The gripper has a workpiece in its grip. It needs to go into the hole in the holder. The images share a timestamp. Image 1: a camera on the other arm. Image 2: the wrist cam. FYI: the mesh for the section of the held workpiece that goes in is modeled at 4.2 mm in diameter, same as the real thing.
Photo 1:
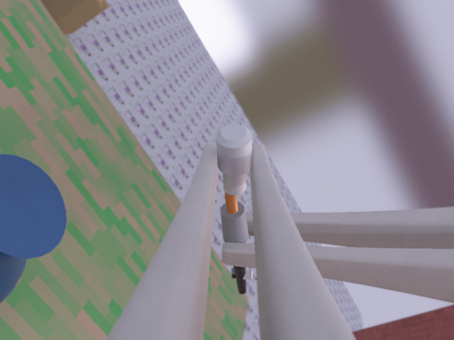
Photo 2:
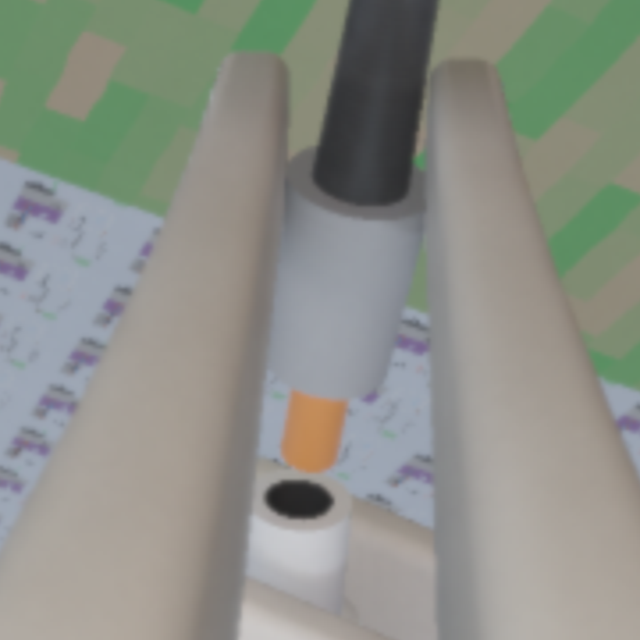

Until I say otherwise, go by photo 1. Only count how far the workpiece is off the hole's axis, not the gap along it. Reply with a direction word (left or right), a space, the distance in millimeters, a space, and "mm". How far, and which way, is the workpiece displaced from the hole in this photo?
left 1.5 mm
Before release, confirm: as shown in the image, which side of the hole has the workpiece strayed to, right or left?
Left
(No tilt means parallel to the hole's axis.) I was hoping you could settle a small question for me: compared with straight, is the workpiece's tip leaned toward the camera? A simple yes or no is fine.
No
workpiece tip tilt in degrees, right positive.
-3.9
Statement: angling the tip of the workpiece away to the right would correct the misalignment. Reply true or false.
true
